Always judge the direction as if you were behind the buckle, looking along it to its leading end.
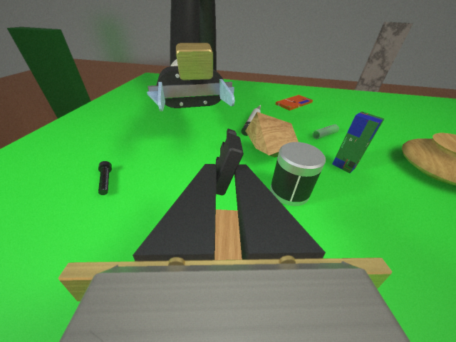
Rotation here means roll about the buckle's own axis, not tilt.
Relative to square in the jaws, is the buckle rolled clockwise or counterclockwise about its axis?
Clockwise
